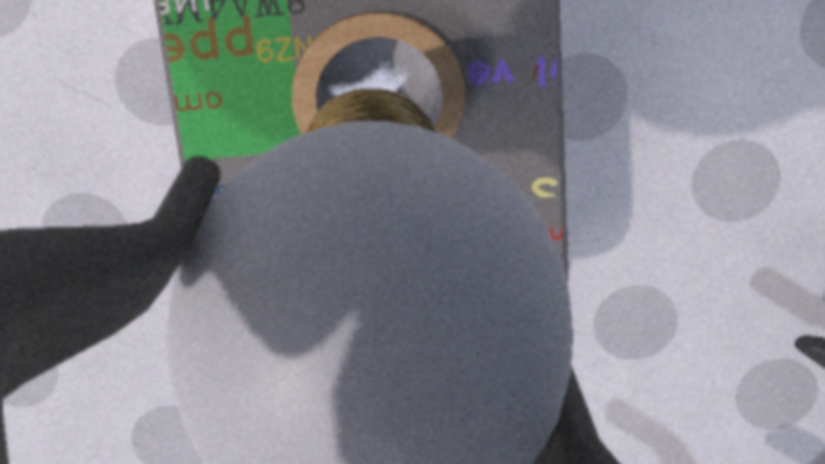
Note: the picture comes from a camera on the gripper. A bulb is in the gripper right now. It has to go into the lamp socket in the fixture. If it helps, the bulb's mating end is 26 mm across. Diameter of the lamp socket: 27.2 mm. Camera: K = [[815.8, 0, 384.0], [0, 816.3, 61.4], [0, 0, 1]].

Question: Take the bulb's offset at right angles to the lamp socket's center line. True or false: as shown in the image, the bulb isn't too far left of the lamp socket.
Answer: False
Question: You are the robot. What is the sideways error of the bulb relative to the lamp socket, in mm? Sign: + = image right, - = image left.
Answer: -1.5 mm
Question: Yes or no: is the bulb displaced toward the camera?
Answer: No
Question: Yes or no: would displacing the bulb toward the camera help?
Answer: Yes
